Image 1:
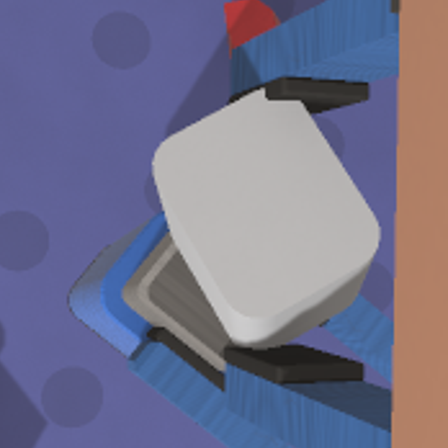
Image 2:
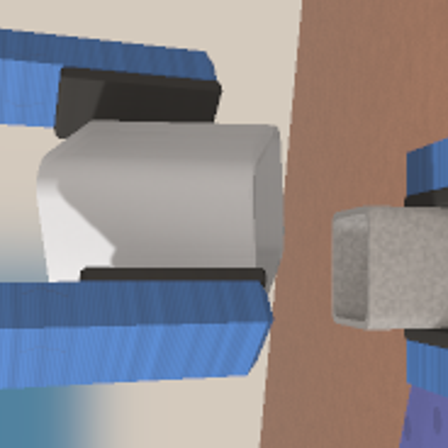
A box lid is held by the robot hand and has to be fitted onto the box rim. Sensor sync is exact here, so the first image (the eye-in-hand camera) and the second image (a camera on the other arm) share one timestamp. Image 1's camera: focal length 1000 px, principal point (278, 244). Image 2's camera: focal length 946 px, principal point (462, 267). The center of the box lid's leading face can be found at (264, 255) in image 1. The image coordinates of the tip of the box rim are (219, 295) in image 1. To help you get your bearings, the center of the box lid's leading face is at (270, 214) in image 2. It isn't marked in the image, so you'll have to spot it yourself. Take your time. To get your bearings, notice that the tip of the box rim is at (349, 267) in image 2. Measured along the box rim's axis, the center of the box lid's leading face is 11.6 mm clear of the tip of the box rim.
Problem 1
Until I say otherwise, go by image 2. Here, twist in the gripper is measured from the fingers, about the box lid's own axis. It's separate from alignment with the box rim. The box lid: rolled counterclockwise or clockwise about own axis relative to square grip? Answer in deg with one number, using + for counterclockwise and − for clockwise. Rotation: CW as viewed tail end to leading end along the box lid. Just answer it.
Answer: +31.3
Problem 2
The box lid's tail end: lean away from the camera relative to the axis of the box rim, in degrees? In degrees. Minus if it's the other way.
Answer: +18.2
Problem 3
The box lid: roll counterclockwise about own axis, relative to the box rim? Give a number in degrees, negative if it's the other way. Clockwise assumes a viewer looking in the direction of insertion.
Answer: -22.6
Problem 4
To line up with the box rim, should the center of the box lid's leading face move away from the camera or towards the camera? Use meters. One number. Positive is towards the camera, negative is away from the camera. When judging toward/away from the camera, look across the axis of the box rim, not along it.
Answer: +0.0004
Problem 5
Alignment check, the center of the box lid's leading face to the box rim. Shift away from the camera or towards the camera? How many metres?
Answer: 0.0004 m towards
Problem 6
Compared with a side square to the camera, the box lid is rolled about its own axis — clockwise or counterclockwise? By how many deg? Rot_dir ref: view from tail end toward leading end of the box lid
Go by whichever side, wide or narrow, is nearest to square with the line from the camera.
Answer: 19.4 deg clockwise
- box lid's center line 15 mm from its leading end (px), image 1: (264, 226)
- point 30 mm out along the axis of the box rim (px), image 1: (264, 292)
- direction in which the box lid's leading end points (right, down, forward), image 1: [-0.02, 0.27, 0.96]
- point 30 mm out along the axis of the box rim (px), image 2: (135, 267)
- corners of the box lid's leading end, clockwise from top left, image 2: (280, 118), (285, 250), (258, 323), (250, 168)
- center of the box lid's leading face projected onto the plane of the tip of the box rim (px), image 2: (349, 216)
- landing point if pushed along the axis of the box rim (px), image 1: (246, 258)
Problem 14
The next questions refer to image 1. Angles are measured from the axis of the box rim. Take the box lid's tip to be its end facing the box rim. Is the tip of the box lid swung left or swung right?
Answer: It's swung right.
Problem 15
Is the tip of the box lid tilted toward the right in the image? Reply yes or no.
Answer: yes
